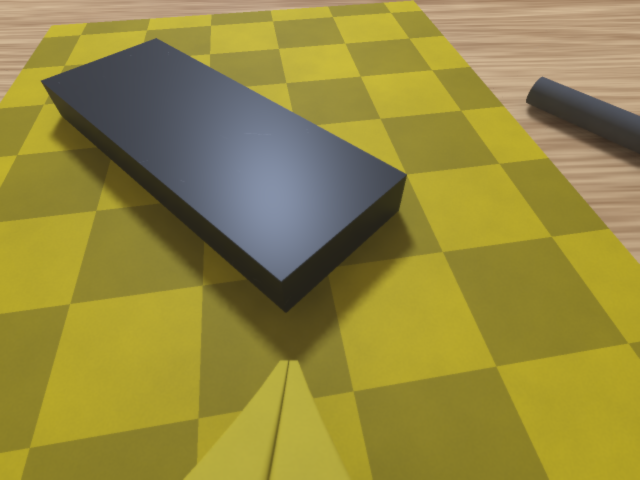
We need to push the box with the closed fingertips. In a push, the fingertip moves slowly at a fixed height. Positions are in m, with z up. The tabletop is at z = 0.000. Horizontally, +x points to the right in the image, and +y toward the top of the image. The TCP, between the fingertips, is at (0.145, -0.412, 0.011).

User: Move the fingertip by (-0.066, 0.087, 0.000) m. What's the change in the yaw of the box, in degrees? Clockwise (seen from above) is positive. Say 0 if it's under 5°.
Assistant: 0

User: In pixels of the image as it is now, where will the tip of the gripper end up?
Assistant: (155, 185)
